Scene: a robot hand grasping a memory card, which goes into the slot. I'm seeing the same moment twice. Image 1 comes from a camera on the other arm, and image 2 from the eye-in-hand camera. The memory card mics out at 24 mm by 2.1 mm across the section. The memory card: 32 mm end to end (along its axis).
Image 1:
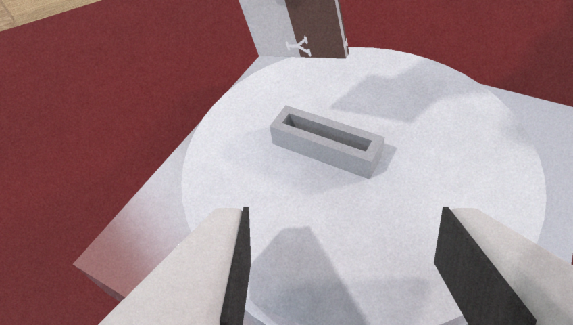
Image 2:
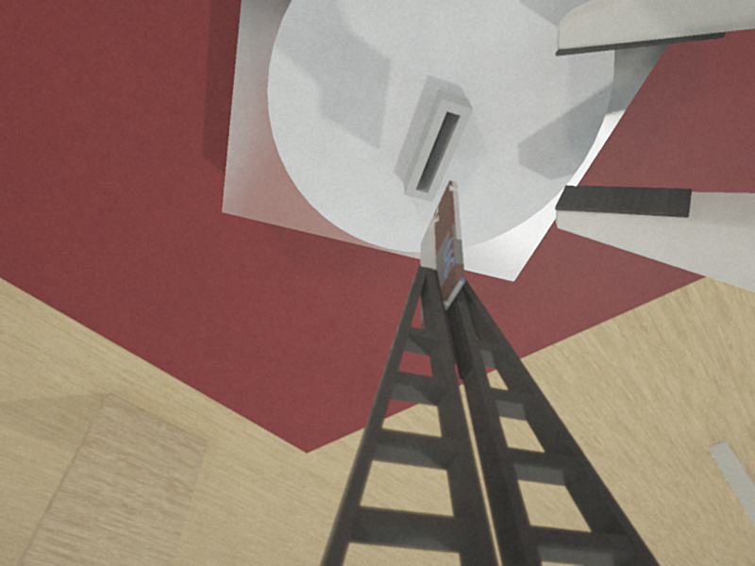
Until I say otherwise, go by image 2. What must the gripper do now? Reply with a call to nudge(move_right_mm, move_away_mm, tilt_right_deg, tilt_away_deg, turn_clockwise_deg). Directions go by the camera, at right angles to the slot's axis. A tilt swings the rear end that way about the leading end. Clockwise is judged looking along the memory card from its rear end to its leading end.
nudge(3.5, -5.0, 7, -10, 3)
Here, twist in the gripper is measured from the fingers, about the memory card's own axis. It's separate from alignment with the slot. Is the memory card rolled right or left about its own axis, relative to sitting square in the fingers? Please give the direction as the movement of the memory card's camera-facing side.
left
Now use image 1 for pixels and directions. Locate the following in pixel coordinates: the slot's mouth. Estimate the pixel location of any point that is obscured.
[325, 131]
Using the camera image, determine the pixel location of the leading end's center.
[301, 55]
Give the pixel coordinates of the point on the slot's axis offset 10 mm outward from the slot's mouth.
[324, 105]
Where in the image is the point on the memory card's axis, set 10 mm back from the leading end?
[291, 17]
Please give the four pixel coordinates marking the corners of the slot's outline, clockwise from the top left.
[289, 113], [371, 140], [365, 151], [281, 122]
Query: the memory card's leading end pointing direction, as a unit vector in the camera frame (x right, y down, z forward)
[0.27, 0.68, 0.69]
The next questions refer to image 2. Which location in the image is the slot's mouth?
[436, 154]
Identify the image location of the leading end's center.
[437, 214]
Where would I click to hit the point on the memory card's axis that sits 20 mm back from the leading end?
[439, 271]
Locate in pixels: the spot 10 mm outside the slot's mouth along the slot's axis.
[440, 170]
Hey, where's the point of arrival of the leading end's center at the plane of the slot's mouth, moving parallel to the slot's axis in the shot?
[428, 172]
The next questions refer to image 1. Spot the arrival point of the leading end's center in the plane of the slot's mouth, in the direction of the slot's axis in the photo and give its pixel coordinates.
[307, 124]
